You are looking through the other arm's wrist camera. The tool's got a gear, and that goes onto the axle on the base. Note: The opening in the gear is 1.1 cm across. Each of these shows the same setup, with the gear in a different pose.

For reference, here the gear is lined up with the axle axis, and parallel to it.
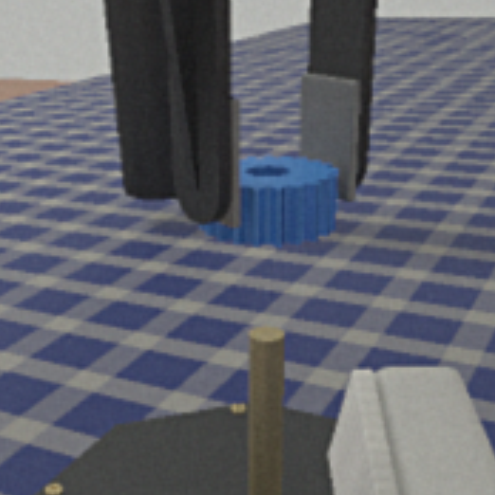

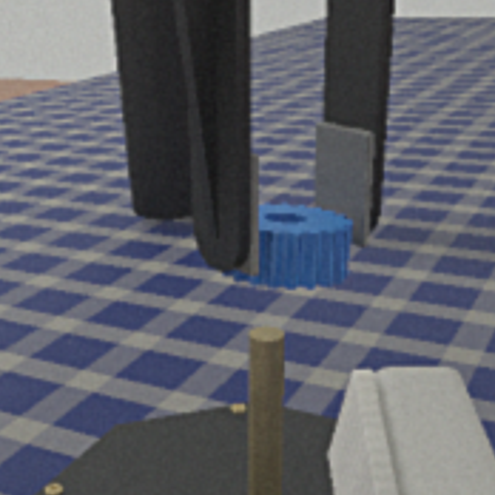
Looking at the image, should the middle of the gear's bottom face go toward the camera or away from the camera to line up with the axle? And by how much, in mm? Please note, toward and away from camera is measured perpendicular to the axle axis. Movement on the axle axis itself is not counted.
Toward, 2.2 mm
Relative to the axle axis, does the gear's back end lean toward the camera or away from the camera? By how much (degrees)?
Away, 4.0 degrees
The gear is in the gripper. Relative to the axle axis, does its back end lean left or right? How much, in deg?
Right, 3.2 degrees
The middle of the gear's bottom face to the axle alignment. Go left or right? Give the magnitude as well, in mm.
Left, 3.5 mm
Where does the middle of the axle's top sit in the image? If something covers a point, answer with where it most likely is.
[266, 333]
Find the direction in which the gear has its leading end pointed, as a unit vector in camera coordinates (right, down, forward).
[-0.02, 0.95, 0.32]

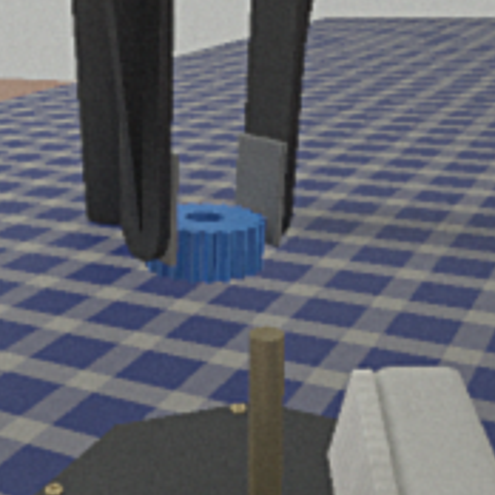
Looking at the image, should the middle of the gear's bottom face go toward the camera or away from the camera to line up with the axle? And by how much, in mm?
Toward, 21.3 mm
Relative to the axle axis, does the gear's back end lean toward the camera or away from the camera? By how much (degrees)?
Away, 2.3 degrees
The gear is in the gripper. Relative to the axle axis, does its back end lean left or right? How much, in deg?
Right, 2.8 degrees
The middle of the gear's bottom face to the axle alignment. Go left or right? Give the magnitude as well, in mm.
Right, 16.7 mm
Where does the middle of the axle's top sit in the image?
[266, 333]
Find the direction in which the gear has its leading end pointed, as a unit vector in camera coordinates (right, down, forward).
[-0.01, 0.94, 0.34]

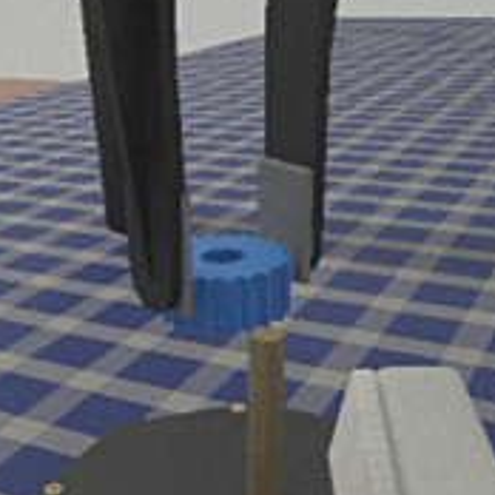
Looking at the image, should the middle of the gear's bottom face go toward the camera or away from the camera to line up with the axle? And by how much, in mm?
Away, 6.1 mm
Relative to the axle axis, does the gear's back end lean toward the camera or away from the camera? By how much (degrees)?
Toward, 0.8 degrees
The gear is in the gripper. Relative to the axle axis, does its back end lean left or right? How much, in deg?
Left, 1.4 degrees
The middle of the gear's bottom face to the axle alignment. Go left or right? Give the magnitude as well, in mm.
Right, 10.5 mm
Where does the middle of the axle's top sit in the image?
[266, 333]
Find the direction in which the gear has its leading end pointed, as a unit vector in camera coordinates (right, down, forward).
[0.07, 0.92, 0.38]

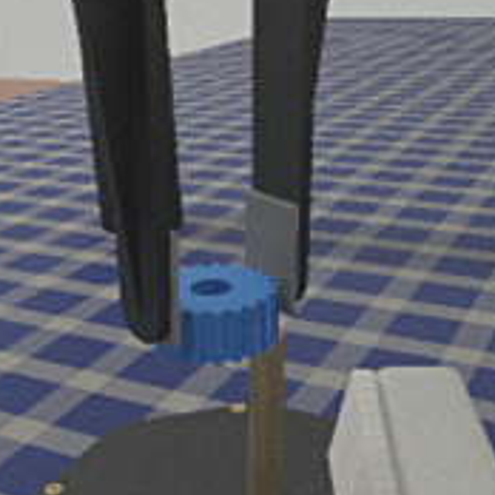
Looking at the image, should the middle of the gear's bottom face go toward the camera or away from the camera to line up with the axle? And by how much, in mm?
Away, 3.7 mm
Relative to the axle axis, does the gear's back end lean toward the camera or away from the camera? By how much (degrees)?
Toward, 1.3 degrees
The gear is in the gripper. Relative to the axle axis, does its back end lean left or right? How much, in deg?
Left, 1.6 degrees
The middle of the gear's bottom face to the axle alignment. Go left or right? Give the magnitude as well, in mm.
Right, 13.5 mm
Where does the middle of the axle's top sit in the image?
[266, 333]
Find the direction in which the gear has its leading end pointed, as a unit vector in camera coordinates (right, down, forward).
[0.07, 0.92, 0.39]

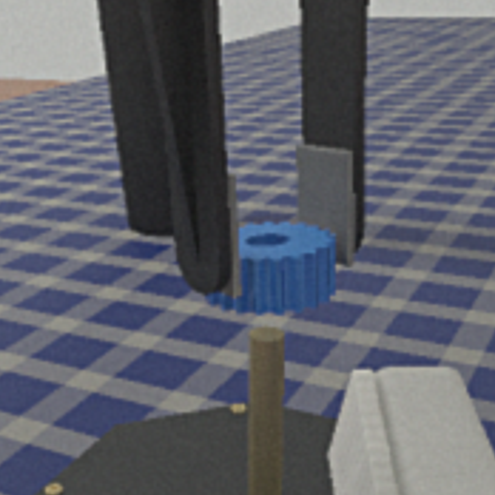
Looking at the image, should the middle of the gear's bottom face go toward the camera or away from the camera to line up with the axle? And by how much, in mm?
Away, 1.3 mm
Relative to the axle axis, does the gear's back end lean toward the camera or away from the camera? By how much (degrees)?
Away, 1.7 degrees
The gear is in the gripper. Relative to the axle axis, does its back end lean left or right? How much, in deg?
Left, 3.0 degrees
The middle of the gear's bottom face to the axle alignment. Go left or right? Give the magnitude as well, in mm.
Left, 0.6 mm
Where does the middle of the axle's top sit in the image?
[266, 333]
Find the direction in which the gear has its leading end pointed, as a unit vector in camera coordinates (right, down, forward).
[0.09, 0.94, 0.34]

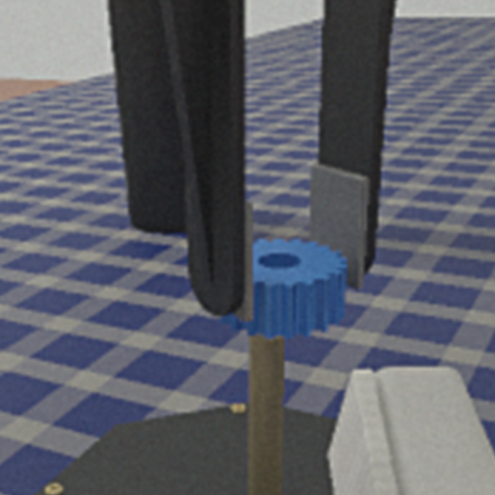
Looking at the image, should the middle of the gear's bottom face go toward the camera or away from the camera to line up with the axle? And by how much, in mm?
Away, 0.2 mm
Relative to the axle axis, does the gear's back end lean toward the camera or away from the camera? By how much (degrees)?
Toward, 1.3 degrees
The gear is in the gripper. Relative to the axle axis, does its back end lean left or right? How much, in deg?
Left, 0.2 degrees
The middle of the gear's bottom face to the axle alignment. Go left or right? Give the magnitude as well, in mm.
Left, 3.0 mm
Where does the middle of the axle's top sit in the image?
[266, 333]
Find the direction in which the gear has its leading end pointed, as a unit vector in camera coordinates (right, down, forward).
[0.05, 0.92, 0.39]

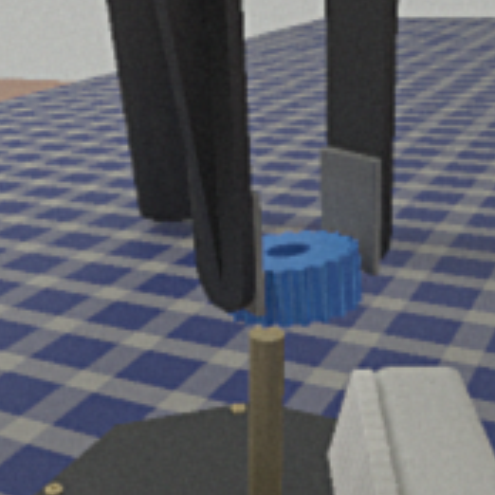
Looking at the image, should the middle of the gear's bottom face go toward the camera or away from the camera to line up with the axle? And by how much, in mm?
Away, 7.6 mm
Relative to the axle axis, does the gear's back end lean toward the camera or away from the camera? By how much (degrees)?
Away, 2.2 degrees
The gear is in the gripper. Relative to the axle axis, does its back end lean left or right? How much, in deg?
Left, 6.9 degrees
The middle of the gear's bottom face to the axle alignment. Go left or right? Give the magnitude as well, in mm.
Left, 6.6 mm
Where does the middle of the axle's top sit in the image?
[266, 333]
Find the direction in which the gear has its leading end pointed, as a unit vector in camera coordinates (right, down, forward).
[0.15, 0.94, 0.32]
